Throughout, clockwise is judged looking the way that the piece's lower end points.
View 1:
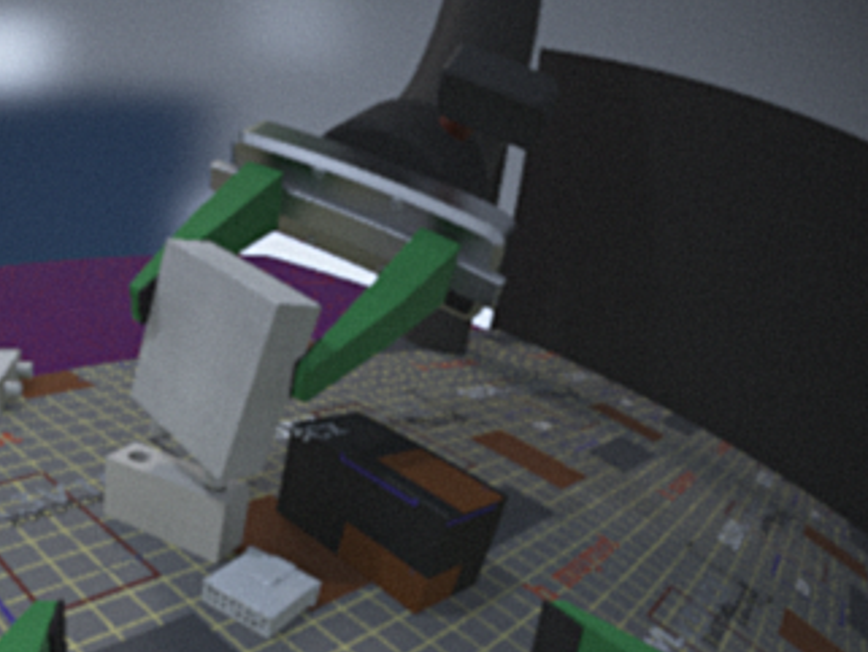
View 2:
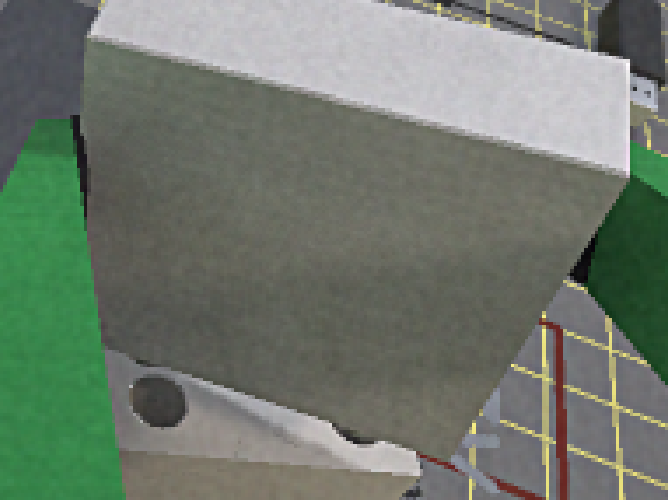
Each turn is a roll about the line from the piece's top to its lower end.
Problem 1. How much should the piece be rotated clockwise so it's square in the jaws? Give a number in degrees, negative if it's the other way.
-21
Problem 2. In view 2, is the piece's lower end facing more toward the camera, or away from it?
away
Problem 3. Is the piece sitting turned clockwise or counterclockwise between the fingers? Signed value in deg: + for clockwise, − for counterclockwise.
21
